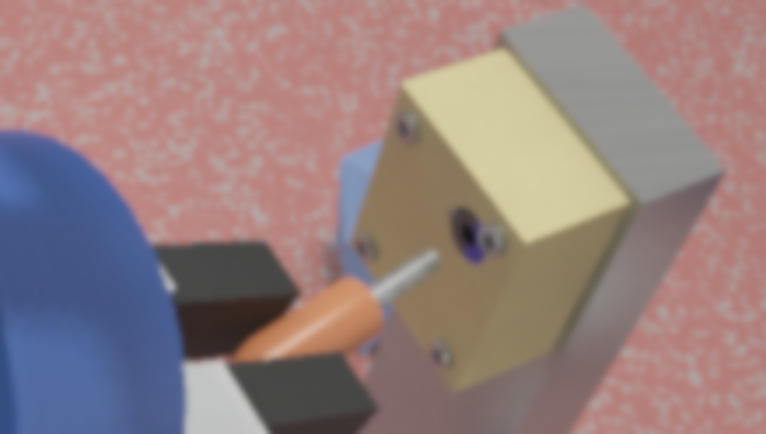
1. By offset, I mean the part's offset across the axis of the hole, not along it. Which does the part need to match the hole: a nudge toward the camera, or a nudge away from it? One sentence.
It needs a nudge toward the camera.
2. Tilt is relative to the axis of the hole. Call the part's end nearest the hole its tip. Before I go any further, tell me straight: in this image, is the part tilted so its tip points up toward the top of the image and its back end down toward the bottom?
Yes
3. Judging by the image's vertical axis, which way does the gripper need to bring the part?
Up
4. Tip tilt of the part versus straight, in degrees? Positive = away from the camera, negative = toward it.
+5°
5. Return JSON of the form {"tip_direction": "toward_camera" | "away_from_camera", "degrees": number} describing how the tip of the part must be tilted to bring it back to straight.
{"tip_direction": "toward_camera", "degrees": 5}
